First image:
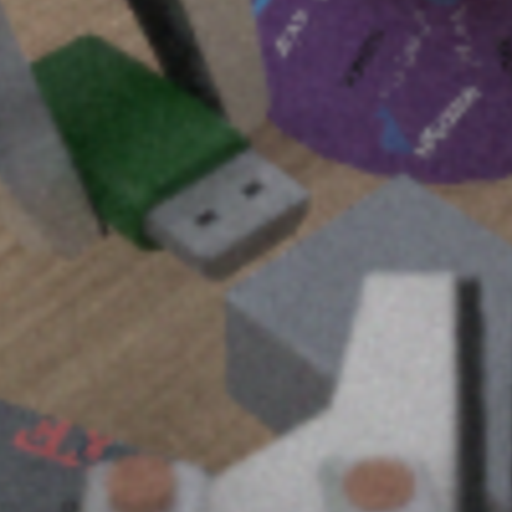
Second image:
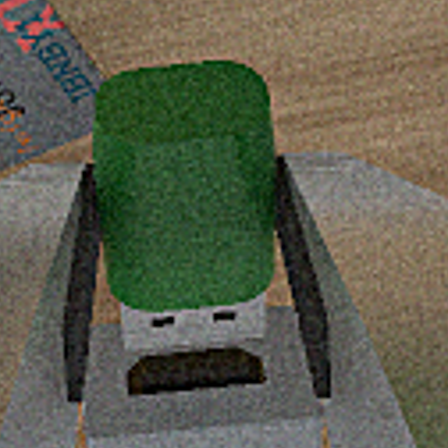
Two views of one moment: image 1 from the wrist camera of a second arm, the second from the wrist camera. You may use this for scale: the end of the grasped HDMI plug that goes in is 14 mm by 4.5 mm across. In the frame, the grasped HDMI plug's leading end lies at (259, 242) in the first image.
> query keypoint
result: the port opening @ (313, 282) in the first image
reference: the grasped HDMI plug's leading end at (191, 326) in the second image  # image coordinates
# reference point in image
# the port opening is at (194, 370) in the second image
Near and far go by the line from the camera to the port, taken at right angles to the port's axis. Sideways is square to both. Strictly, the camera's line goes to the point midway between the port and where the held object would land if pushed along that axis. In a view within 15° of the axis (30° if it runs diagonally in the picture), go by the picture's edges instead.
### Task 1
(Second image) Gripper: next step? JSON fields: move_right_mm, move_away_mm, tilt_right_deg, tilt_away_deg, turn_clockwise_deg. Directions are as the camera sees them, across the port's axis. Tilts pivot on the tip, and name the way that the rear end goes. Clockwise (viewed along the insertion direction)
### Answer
{"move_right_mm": 0.0, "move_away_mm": 0.1, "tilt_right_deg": -1, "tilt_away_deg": 0, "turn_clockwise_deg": 0}

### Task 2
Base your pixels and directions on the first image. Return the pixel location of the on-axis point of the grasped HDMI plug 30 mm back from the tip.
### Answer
(65, 95)

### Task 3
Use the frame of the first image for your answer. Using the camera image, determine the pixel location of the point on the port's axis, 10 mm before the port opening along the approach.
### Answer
(241, 230)

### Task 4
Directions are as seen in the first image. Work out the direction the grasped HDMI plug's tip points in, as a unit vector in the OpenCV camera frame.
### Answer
[0.73, 0.44, -0.53]

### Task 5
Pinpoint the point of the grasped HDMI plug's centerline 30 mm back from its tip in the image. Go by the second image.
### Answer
(182, 117)

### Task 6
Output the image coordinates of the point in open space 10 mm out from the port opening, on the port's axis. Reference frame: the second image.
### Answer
(190, 310)

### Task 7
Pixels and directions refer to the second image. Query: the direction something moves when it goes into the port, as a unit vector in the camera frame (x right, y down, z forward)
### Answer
[0.13, 0.78, 0.62]

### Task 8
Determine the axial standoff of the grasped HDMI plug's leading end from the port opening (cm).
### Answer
0.8 cm

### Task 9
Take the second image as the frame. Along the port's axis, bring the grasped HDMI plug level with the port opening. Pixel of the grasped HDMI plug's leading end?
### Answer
(194, 371)

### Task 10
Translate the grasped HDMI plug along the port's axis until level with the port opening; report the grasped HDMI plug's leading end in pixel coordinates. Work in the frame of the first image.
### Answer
(313, 282)
